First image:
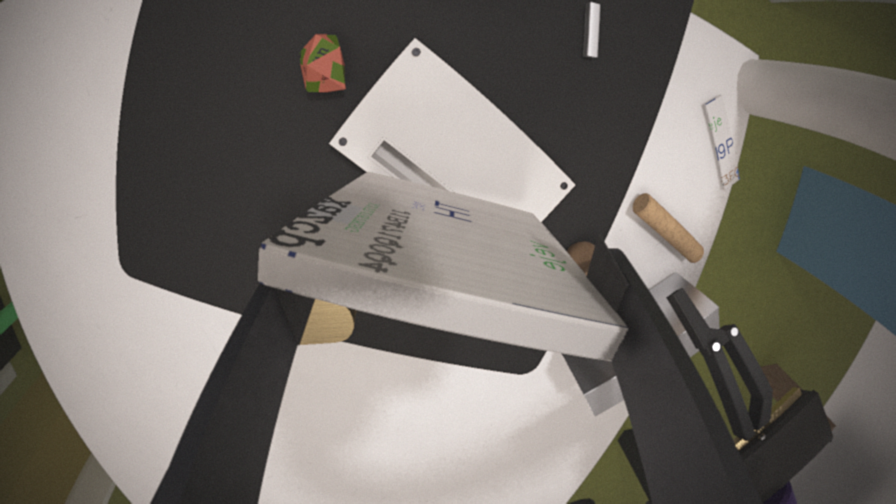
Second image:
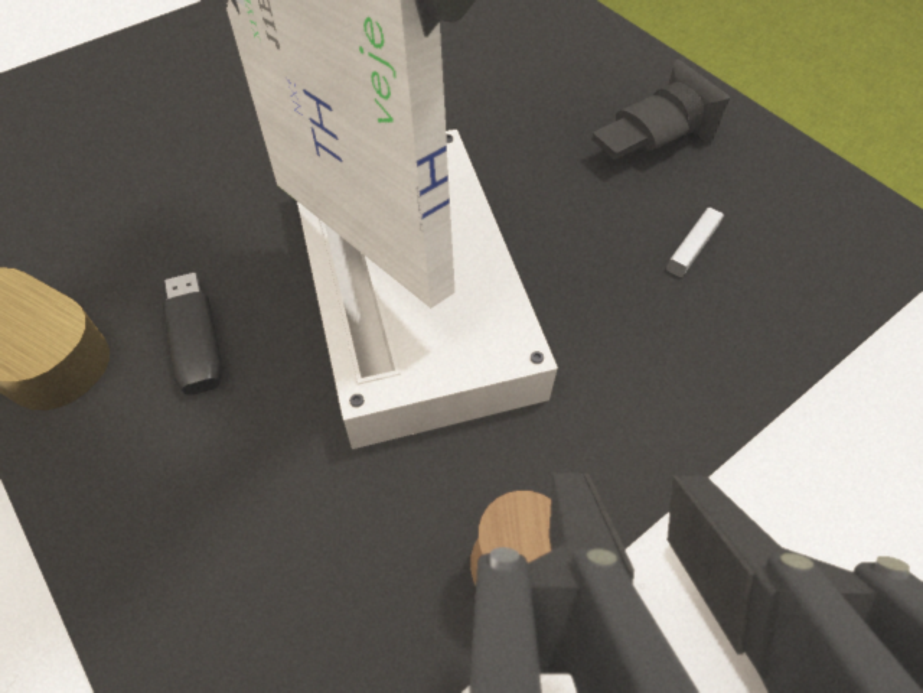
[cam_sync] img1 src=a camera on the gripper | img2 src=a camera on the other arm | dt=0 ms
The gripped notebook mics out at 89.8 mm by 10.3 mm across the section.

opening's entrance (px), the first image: (440, 197)
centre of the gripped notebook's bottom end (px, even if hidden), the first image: (449, 200)
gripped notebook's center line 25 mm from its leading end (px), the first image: (449, 211)
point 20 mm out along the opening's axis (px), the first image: (444, 208)
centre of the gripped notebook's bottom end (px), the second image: (359, 236)
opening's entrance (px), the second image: (352, 272)
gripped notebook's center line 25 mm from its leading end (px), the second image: (347, 176)
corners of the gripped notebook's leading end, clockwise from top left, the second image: (280, 187), (299, 177), (452, 295), (432, 308)
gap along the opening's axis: 18.1 mm
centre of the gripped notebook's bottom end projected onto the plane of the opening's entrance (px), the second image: (364, 269)
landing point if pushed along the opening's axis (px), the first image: (445, 191)

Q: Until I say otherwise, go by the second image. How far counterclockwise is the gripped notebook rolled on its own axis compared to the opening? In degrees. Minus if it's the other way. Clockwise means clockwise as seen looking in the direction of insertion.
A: 26

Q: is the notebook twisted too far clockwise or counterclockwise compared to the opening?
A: counterclockwise

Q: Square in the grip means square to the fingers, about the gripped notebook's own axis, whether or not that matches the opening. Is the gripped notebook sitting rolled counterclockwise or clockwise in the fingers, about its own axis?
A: clockwise

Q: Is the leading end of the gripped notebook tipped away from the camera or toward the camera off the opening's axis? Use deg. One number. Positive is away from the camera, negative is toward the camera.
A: -8

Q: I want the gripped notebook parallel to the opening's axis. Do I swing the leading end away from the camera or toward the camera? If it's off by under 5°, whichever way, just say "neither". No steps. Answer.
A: away

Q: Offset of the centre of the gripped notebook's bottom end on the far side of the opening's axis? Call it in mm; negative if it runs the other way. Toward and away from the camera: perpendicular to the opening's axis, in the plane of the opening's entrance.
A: 0.3

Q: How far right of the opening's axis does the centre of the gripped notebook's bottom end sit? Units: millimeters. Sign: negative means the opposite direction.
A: 4.5

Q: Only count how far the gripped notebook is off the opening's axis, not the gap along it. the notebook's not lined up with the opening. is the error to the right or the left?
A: to the right

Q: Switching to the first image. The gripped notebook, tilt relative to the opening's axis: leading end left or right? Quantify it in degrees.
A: 5° right
